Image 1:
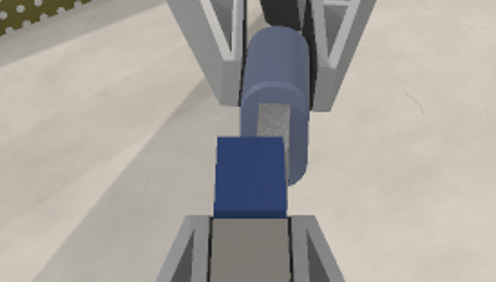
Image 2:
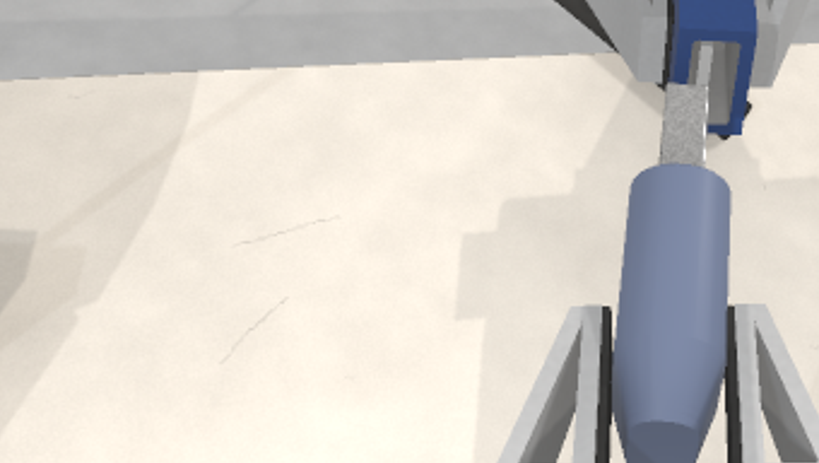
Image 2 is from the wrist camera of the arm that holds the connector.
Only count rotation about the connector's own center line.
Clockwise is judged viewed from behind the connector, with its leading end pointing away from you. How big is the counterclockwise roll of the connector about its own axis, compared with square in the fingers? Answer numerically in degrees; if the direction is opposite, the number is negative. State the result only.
-4
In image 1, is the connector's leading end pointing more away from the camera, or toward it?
toward
